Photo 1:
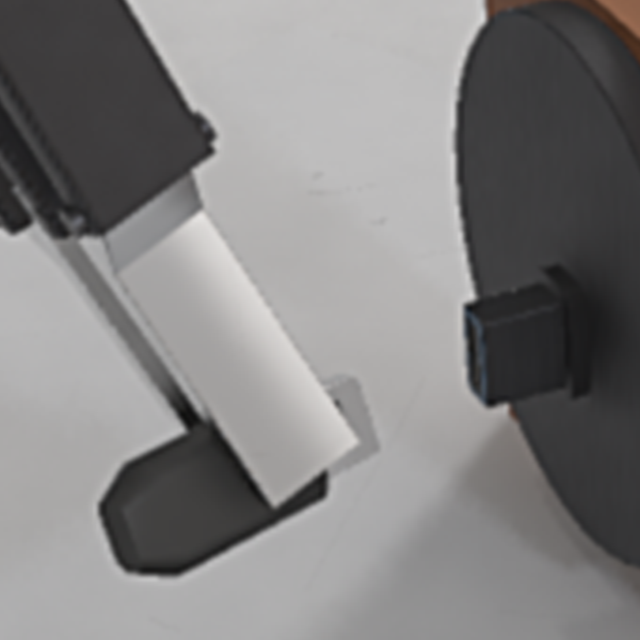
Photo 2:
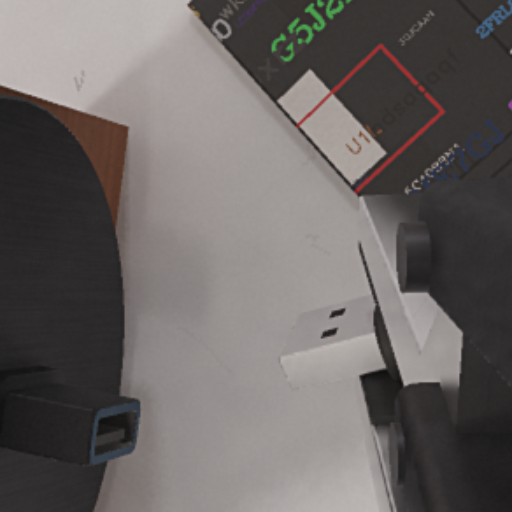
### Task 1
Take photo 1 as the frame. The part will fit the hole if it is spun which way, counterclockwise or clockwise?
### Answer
clockwise
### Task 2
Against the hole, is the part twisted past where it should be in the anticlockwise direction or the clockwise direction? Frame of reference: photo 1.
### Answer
anticlockwise
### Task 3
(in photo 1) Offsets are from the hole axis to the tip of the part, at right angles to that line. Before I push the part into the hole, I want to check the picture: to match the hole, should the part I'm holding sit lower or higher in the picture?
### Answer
higher
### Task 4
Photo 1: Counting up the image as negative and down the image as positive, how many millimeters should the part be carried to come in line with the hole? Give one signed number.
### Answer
-3.3 mm
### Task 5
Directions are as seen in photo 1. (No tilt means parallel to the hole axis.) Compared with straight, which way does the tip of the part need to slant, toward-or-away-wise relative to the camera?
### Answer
Toward the camera
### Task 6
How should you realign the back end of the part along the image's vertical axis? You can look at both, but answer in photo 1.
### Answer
Tilt it up
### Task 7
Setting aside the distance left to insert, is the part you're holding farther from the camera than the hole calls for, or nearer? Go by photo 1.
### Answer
Nearer
